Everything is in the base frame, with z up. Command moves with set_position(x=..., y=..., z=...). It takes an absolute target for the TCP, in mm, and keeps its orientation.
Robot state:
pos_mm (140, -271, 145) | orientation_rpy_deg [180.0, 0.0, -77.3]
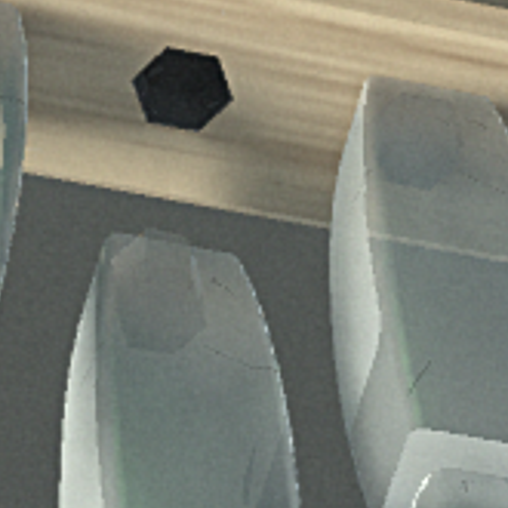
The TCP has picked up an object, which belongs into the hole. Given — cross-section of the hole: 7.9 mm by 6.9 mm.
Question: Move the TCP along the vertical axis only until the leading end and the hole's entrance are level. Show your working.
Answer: Now at (140, -271, 145)
Move by (0, 0, -11)
x: 140 + 0 = 140
y: -271 + 0 = -271
z: 145 - 11 = 134
So: set_position(x=140, y=-271, z=134)
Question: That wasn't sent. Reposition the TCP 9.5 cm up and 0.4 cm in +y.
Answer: set_position(x=140, y=-267, z=240)
